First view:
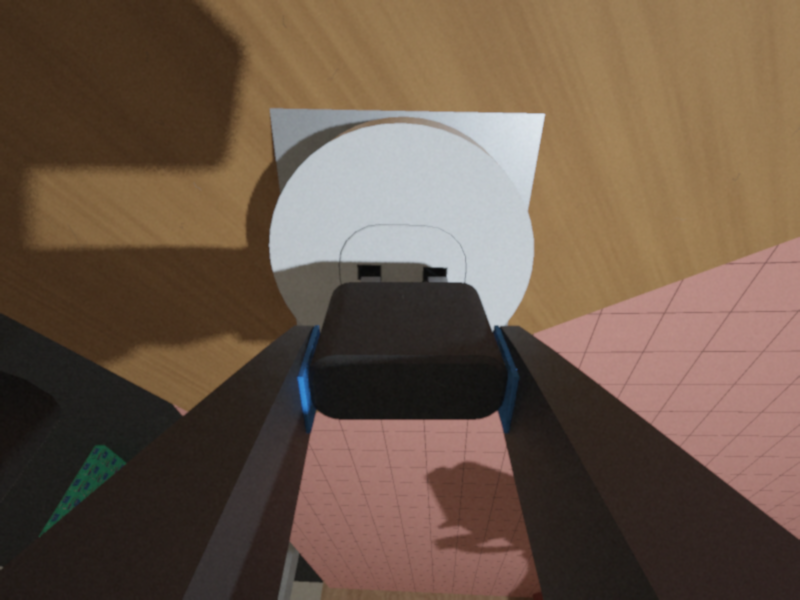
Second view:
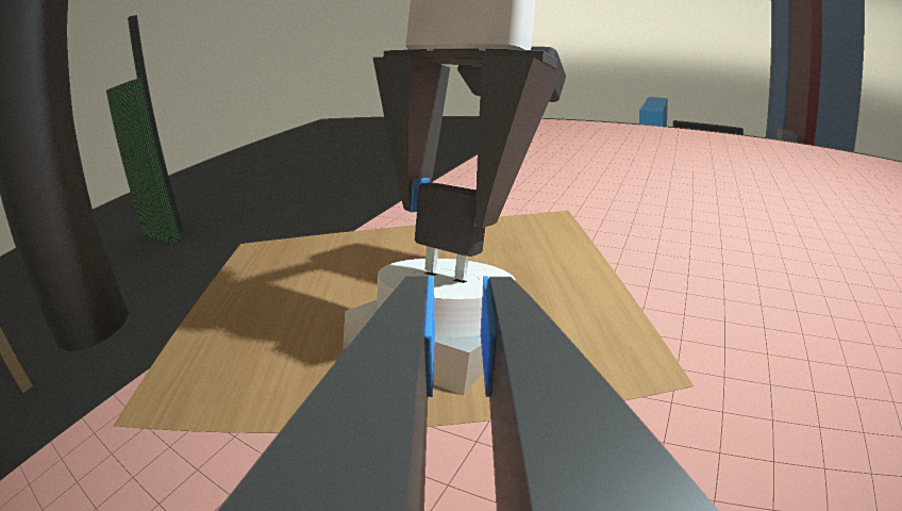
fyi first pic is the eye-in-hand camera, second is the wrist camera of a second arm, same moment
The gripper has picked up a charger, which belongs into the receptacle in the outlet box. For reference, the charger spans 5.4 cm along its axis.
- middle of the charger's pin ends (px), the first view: [404, 281]
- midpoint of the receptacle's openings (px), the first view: [402, 273]
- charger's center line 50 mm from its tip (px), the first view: [407, 380]
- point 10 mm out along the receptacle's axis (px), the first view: [400, 287]
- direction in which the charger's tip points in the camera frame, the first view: [0.00, -0.49, 0.87]
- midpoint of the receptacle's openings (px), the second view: [445, 277]
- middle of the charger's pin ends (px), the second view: [445, 274]
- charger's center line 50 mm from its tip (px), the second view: [453, 194]
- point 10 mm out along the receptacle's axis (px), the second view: [446, 261]
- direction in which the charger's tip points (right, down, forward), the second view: [-0.10, 0.96, 0.26]
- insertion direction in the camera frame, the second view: [-0.05, 0.97, 0.23]
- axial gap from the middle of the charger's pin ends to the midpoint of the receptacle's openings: 2.2 mm
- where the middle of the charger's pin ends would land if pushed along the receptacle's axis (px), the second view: [444, 278]
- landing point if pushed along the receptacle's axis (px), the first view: [404, 278]

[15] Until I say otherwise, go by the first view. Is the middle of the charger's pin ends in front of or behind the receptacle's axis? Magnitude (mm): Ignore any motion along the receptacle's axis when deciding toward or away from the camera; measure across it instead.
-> behind, 1.8 mm

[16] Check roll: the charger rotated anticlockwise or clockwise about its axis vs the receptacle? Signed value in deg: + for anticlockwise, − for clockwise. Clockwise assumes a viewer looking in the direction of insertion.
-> 1

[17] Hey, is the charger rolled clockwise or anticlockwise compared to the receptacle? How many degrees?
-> anticlockwise, 1°

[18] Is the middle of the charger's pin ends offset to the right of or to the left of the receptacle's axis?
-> right

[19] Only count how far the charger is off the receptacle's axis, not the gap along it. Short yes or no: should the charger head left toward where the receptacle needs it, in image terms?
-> Yes

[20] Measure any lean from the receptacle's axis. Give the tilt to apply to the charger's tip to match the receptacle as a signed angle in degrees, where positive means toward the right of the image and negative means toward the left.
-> +3°

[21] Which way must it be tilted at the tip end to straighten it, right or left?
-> right

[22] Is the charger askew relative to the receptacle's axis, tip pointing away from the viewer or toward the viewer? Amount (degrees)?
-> 0°

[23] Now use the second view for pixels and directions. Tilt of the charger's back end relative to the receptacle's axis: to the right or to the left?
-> right

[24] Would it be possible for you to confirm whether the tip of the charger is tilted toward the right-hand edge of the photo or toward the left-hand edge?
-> It is tilted toward the left-hand edge.

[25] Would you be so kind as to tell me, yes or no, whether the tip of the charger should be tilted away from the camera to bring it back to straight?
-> No
